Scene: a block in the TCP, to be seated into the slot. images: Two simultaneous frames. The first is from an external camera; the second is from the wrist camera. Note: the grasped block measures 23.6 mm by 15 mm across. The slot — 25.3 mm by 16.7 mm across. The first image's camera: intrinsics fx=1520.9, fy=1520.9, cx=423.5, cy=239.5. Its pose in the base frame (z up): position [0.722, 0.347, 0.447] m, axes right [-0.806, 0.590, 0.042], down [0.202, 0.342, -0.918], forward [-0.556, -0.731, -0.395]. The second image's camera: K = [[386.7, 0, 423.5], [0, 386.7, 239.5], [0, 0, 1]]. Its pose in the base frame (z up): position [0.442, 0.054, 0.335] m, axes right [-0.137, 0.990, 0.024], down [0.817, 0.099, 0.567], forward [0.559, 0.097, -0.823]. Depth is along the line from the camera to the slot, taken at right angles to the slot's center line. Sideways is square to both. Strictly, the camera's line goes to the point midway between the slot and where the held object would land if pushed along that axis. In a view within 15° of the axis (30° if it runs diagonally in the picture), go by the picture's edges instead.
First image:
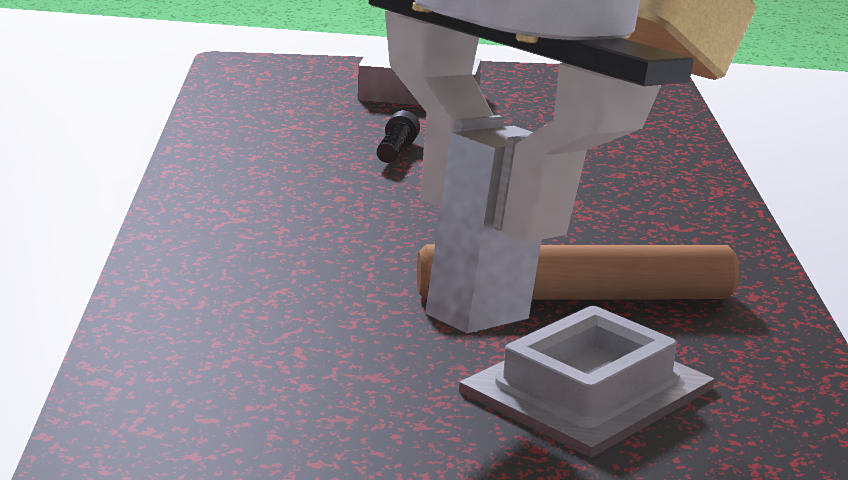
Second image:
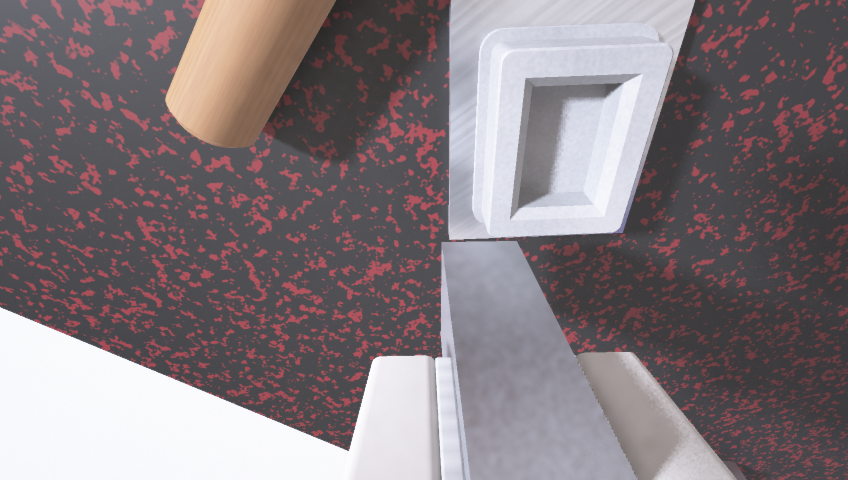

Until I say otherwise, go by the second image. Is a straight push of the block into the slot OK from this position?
No. Tilt the block's rear end 3 degrees left and 7 degrees away from the camera, pivoting on its tip. Shift the block 28 mm right and 16 mm towards the camera. Then guide it straight in.
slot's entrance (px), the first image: (591, 343)
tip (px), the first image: (477, 316)
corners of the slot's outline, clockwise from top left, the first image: (537, 346), (596, 318), (645, 339), (586, 369)
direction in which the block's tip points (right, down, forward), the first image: [-0.13, 0.95, 0.30]
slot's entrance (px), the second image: (569, 155)
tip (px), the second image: (476, 290)
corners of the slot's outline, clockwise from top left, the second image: (535, 89), (629, 85), (597, 209), (519, 212)
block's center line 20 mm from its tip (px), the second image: (492, 358)
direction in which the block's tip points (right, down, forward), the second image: [-0.01, -0.45, 0.89]
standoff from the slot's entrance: 9 mm
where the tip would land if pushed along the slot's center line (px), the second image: (470, 263)
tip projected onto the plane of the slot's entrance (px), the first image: (475, 348)
